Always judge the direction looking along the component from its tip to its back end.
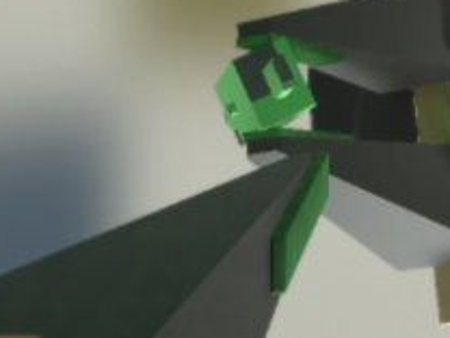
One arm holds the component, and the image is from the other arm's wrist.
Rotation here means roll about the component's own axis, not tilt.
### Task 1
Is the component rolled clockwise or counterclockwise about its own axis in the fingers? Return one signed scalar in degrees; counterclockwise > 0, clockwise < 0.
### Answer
20
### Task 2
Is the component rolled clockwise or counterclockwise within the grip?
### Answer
Counterclockwise
